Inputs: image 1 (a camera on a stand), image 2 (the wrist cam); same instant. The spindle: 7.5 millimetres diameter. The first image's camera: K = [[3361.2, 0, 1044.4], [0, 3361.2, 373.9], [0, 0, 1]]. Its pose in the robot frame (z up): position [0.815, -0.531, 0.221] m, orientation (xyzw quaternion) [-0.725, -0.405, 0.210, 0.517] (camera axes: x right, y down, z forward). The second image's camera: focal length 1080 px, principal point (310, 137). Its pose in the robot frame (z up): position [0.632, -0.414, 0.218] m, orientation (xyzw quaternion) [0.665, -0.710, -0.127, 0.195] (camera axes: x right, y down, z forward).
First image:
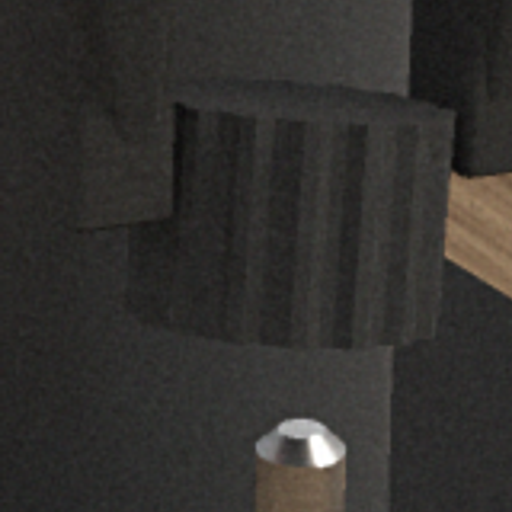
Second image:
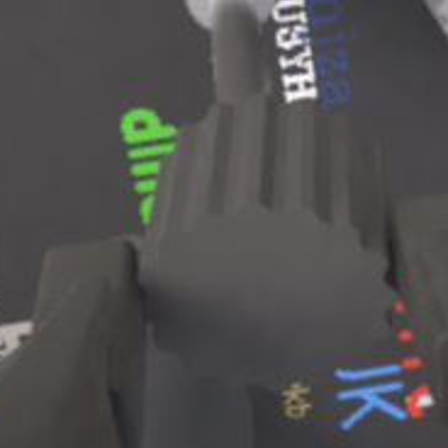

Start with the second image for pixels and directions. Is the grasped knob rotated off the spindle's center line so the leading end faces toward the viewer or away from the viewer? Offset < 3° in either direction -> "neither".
toward
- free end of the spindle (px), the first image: (301, 428)
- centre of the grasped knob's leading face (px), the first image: (282, 317)
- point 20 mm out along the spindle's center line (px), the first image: (308, 207)
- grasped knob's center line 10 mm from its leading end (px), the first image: (291, 199)
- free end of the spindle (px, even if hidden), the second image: (251, 144)
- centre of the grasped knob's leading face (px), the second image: (272, 188)
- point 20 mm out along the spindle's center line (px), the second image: (263, 230)
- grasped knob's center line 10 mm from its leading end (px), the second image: (269, 248)
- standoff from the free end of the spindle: 10.1 mm
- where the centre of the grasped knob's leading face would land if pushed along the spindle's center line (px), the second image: (266, 148)
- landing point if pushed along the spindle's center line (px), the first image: (279, 429)
